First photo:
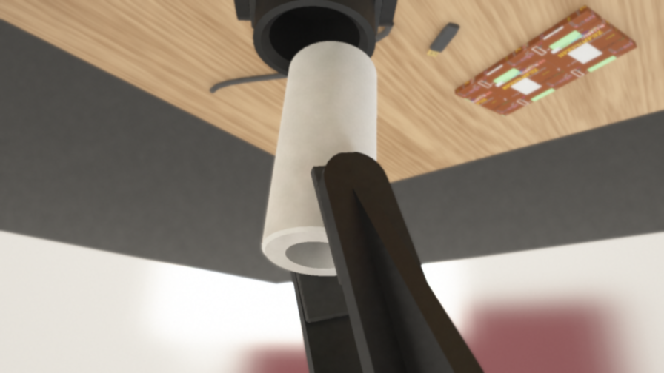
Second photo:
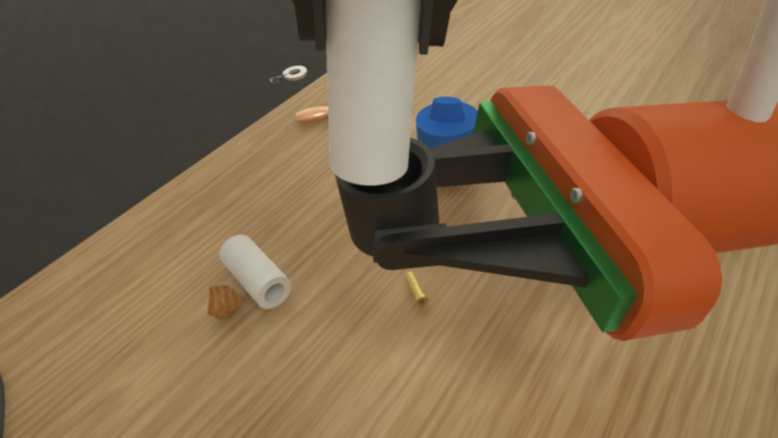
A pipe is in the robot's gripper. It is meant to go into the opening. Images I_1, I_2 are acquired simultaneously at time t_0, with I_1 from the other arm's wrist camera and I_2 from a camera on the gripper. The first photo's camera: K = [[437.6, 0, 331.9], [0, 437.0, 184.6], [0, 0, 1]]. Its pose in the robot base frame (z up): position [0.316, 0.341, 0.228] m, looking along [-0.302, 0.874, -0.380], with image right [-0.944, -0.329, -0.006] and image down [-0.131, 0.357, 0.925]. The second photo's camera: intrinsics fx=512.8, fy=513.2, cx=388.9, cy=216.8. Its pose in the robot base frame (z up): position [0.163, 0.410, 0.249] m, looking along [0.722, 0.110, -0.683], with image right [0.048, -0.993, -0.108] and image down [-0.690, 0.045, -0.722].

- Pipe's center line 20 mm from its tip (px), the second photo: (370, 100)
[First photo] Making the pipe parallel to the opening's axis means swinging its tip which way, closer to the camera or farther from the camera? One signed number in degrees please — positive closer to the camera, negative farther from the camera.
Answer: 11
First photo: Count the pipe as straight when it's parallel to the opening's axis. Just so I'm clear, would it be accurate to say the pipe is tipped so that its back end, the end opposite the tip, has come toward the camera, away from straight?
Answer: Yes
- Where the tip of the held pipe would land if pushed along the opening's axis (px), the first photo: (332, 58)
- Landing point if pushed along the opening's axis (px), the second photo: (371, 178)
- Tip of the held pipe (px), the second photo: (368, 163)
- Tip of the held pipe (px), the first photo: (332, 77)
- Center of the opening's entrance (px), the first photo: (314, 45)
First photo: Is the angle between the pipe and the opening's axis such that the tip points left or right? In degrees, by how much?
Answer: 3° right
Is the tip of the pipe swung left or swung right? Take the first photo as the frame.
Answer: It's swung right.
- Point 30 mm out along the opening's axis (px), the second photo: (369, 78)
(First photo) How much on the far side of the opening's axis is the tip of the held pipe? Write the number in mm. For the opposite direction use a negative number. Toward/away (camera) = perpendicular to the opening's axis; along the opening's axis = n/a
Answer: 5.2
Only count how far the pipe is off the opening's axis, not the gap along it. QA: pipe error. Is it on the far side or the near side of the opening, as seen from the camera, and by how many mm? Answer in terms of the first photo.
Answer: Far side, 5.2 mm
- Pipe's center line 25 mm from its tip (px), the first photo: (326, 152)
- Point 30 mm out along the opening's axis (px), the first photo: (312, 149)
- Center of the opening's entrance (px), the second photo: (384, 164)
